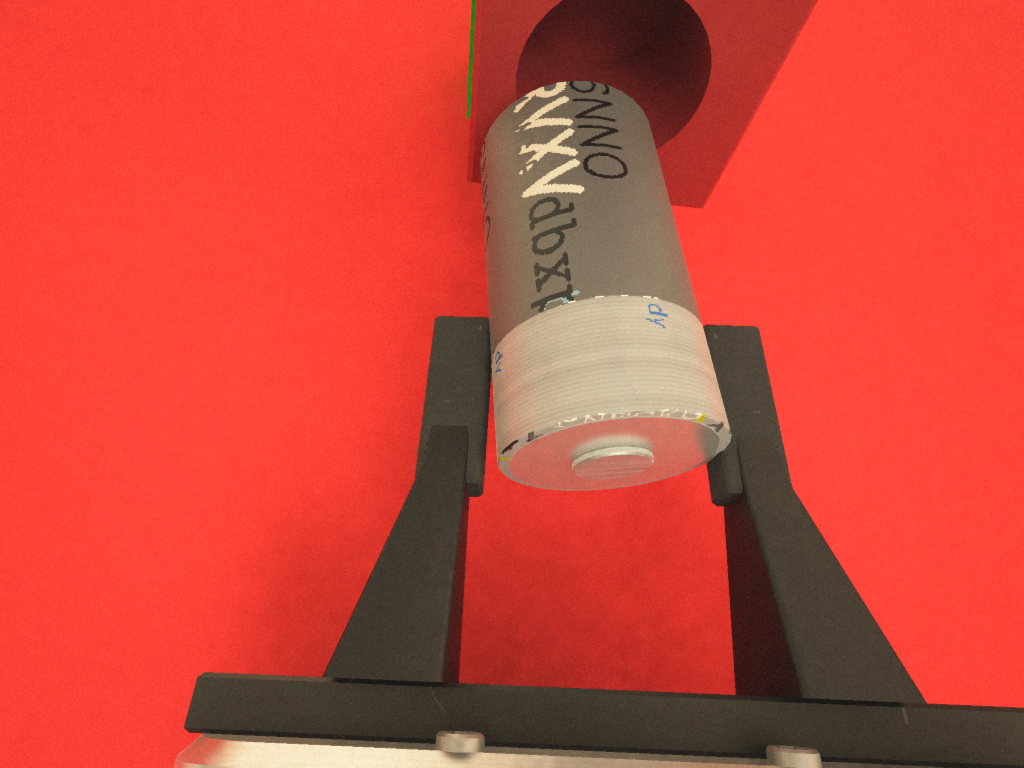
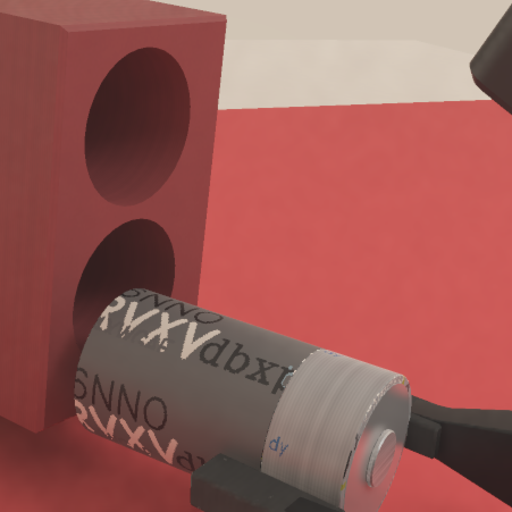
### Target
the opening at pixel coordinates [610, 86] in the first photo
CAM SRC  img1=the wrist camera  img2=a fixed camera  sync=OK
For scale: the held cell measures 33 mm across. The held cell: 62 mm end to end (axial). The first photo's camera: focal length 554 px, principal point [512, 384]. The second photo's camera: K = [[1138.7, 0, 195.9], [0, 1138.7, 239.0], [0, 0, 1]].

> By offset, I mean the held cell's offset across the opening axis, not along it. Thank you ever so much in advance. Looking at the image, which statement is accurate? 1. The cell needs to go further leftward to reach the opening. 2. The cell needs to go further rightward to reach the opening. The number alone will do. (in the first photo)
2

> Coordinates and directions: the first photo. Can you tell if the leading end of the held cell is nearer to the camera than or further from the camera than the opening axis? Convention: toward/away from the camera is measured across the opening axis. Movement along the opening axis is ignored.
further

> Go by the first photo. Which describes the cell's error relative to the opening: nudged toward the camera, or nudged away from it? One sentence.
It's nudged away from the camera.

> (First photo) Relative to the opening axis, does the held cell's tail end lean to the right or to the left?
right

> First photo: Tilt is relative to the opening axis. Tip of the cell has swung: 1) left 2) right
1

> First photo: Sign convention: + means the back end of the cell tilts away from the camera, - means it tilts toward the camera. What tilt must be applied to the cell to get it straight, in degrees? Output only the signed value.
-2

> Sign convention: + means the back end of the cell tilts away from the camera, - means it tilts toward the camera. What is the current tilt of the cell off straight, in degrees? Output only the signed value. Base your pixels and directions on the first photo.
+2
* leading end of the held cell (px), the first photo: [565, 159]
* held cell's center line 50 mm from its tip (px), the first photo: [601, 390]
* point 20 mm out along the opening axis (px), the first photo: [616, 163]
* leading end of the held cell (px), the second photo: [119, 360]
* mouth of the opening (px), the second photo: [126, 293]
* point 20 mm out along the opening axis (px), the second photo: [198, 320]
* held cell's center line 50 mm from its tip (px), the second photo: [326, 438]
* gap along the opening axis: 4.3 mm
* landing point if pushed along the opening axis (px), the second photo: [104, 354]
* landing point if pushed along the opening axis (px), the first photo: [565, 144]
